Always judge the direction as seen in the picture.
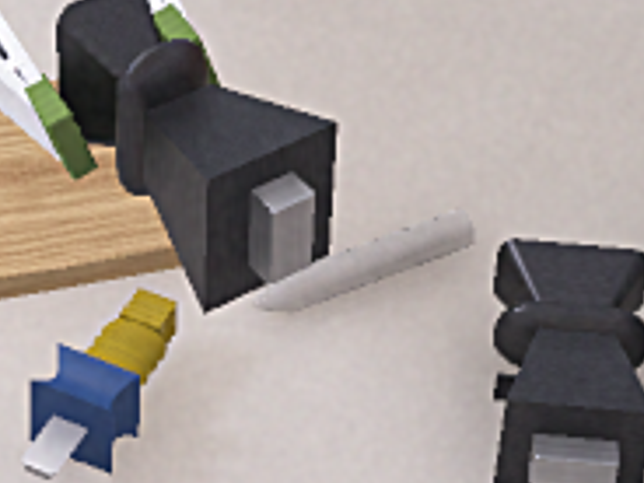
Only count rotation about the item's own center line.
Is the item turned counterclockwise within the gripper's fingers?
no
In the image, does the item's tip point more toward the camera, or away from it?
toward
